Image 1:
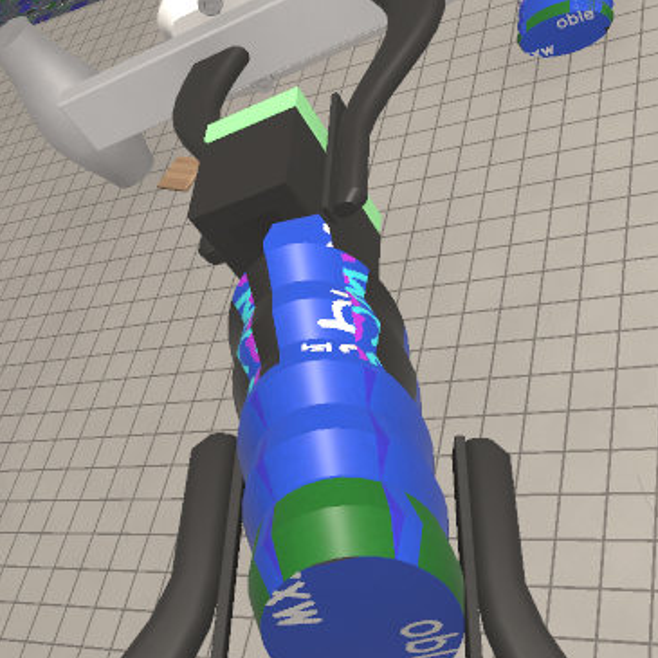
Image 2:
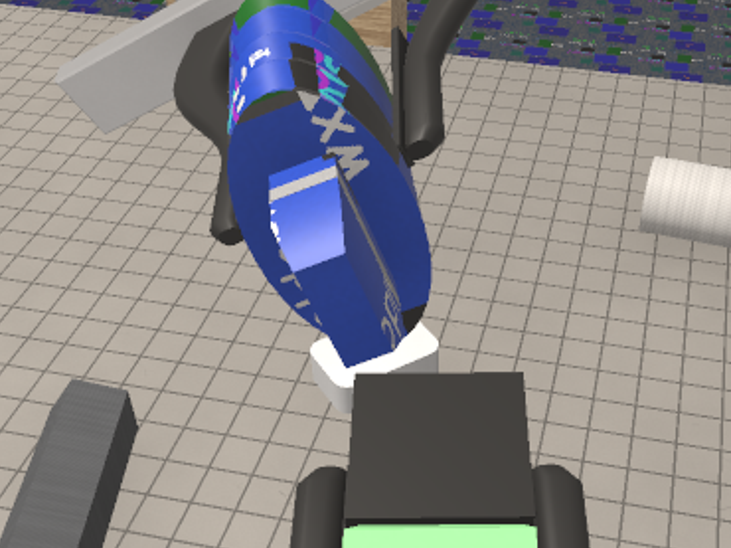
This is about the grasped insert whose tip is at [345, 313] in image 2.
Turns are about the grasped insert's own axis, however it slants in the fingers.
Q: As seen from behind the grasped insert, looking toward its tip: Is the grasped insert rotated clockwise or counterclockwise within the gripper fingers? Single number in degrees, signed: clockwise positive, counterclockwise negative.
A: -10

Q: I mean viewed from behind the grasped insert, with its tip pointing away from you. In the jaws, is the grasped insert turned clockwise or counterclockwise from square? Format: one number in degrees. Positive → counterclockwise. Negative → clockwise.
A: +10

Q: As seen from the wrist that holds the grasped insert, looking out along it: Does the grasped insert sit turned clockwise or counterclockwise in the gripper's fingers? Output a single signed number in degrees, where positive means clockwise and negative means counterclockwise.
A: -10
